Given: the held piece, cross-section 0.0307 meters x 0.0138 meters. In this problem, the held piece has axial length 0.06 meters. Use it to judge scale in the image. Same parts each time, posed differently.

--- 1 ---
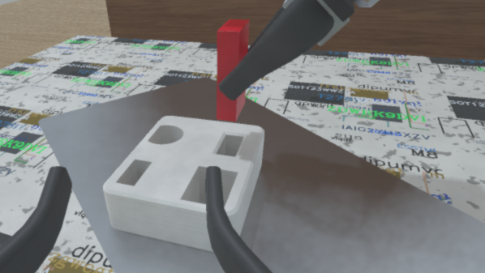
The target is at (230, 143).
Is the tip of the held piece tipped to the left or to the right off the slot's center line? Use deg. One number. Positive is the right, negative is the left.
0.0
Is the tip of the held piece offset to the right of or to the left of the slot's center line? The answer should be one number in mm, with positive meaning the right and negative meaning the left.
-0.1
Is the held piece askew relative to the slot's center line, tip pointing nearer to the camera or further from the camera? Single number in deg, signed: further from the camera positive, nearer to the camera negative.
-0.1
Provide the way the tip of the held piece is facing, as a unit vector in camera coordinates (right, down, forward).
[0.05, 0.82, 0.57]

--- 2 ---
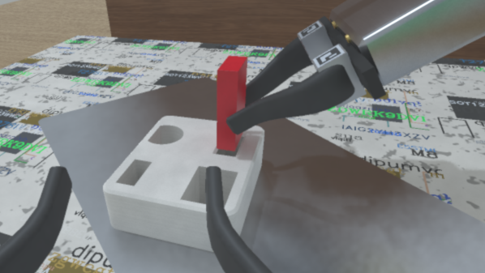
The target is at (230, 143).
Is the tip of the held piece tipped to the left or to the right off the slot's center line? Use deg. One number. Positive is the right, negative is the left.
0.0
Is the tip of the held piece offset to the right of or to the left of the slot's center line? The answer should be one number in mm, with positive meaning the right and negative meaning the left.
0.1
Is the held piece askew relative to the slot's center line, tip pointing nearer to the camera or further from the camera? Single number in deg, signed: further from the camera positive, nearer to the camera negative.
-0.2
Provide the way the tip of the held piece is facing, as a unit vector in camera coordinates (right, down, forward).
[0.05, 0.82, 0.57]

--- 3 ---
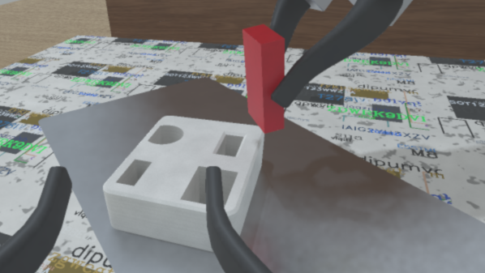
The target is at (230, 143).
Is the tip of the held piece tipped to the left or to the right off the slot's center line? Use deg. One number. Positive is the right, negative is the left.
6.5
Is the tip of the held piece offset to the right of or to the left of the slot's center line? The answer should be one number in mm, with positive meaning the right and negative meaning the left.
24.2
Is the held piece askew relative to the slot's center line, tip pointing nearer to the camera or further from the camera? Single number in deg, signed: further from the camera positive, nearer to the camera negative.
5.1
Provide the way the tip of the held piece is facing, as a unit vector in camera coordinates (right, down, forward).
[0.18, 0.77, 0.62]

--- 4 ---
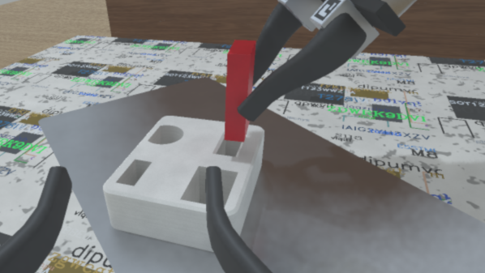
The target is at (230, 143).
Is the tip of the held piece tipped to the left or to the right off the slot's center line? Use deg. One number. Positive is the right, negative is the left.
-0.7
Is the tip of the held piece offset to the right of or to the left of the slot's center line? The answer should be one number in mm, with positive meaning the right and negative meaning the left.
4.9
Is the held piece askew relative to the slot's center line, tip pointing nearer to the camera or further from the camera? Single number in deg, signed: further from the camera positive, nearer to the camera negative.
-0.2
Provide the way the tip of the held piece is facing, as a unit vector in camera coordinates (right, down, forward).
[0.04, 0.82, 0.57]

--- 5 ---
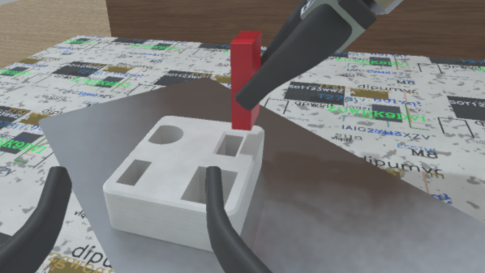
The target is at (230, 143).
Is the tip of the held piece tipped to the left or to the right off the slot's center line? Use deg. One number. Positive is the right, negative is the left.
2.6
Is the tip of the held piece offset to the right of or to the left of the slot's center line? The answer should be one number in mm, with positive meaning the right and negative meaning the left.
10.8
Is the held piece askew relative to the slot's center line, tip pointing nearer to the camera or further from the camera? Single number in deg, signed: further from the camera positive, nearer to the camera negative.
-0.6
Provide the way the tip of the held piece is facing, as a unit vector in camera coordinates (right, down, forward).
[0.09, 0.83, 0.56]

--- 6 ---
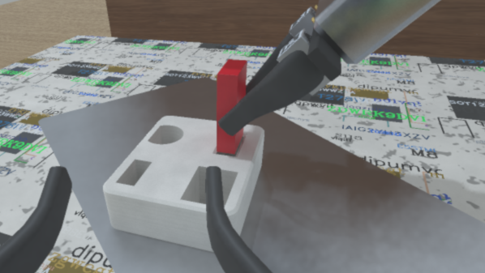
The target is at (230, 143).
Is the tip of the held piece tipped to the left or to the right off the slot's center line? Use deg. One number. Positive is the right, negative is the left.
0.0
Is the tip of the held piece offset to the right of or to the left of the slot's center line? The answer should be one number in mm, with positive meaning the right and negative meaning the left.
0.0
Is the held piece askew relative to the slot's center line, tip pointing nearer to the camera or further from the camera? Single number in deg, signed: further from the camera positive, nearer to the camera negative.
0.0
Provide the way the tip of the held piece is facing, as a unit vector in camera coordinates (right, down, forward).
[0.05, 0.82, 0.57]

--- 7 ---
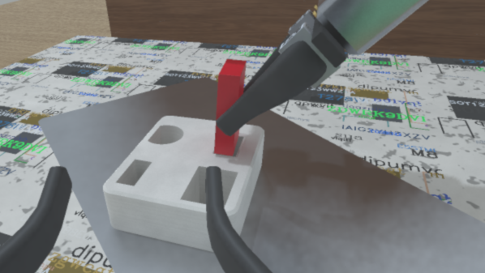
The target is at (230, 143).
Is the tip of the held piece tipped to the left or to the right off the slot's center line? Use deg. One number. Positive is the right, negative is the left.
-2.7
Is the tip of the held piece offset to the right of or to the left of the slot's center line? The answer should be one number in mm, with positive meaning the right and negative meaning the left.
-2.6
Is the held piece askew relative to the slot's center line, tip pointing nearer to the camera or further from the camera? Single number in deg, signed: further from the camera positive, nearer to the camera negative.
0.2
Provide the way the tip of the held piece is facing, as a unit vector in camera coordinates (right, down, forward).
[0.00, 0.81, 0.58]

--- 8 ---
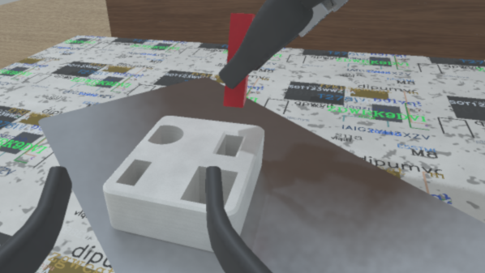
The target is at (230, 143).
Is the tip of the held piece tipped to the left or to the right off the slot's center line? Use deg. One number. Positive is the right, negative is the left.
-3.2
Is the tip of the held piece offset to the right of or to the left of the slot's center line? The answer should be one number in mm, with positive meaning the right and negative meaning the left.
2.6
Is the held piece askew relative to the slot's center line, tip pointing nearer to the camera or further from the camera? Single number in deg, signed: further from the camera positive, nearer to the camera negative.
-11.8
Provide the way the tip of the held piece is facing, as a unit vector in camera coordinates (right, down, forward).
[-0.03, 0.91, 0.40]
